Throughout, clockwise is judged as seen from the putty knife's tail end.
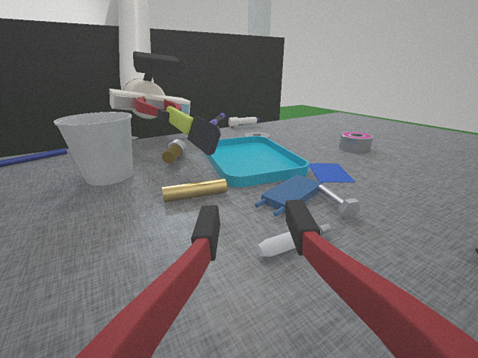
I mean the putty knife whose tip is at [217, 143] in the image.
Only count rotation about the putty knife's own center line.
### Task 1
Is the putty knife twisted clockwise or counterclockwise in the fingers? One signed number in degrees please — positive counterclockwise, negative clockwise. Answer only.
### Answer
12.5

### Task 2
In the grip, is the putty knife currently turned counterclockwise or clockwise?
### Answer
counterclockwise
